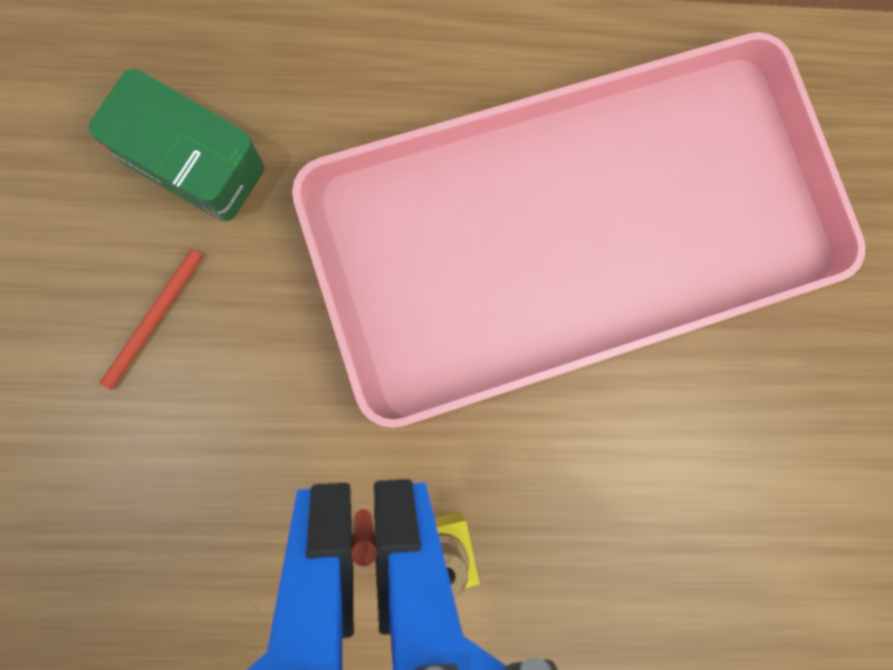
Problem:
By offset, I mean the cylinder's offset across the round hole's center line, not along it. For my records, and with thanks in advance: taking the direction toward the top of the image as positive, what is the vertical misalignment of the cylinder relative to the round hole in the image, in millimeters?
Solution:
+17.2 mm
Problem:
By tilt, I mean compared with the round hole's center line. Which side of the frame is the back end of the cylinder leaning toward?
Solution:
Right
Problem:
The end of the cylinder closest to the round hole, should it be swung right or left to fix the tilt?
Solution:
It should be swung right.
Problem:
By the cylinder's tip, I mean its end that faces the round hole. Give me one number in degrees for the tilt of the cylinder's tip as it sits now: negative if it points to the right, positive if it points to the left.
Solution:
+3°
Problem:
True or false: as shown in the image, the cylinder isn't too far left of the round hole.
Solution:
False
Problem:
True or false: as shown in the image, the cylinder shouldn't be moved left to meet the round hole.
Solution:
True
